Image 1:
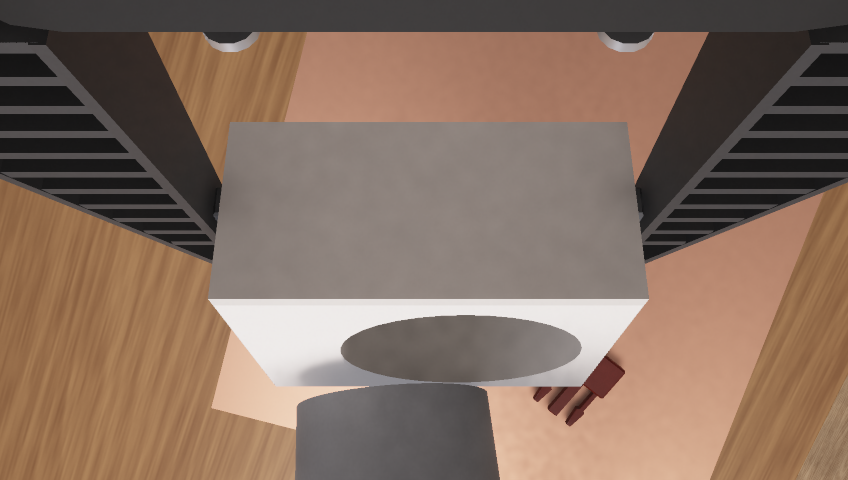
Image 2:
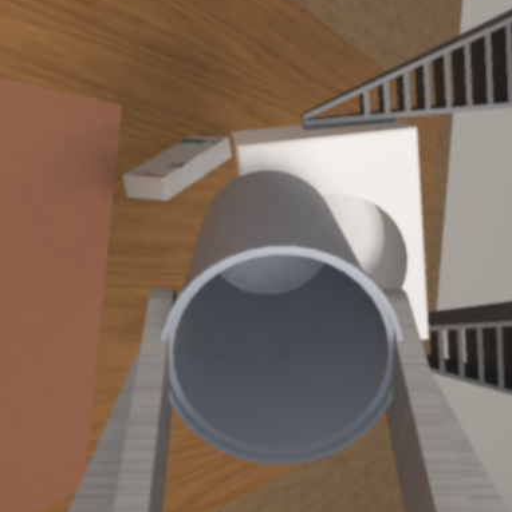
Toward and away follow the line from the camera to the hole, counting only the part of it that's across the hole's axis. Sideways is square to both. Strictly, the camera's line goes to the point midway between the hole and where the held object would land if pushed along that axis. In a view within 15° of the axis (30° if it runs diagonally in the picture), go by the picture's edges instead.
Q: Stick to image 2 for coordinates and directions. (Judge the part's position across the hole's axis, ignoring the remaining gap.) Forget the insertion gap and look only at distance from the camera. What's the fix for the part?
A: Move it away from the camera.
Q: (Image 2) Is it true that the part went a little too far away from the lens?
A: No
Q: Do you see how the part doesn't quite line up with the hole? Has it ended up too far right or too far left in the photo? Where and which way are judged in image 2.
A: It's ended up too far left.
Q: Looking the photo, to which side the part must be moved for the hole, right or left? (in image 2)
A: Right
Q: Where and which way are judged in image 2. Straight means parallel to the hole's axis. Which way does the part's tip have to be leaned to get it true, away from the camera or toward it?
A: Away
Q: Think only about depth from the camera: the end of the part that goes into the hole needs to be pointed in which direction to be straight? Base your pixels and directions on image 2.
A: Away from the camera
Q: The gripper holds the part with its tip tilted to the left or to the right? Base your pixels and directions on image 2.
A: The tip is tilted to the right.
